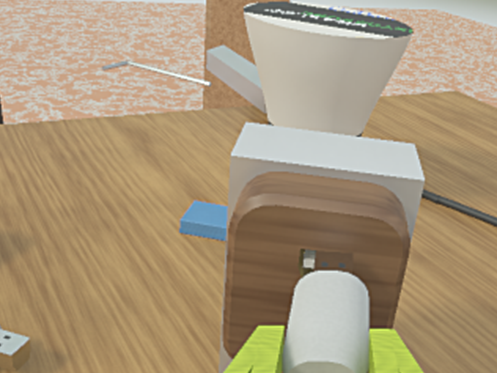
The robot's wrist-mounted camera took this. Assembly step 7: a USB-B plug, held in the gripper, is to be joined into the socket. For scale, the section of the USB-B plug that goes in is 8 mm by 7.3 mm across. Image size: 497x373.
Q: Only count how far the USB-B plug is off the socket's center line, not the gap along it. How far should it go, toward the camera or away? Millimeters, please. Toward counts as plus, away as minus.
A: -1.4 mm

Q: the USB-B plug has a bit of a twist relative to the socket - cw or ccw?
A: ccw

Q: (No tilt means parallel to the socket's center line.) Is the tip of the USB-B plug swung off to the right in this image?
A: Yes.

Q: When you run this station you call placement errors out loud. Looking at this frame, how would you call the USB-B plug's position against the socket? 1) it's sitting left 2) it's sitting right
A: 2

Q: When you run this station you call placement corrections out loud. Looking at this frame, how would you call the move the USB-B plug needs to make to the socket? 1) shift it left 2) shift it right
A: 1

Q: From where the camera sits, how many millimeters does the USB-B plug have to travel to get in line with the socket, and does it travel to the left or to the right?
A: 3.6 mm, to the left
